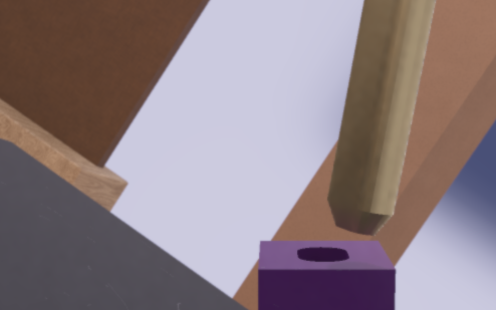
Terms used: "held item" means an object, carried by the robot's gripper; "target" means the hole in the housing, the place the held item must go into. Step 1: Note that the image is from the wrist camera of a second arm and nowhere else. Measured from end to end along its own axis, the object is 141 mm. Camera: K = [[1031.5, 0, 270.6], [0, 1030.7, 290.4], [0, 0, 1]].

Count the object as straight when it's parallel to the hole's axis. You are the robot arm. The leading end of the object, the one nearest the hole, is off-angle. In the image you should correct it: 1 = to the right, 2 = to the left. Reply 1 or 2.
1
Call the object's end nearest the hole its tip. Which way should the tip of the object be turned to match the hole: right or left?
Right
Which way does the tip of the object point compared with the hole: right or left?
Left
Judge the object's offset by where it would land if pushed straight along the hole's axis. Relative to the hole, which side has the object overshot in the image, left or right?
Right
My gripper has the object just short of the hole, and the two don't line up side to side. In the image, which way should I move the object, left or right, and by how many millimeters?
Left, 5 mm
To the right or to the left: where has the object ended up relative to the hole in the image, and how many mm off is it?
To the right, 5 mm
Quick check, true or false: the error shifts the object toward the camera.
True
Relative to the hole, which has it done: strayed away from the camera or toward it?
toward
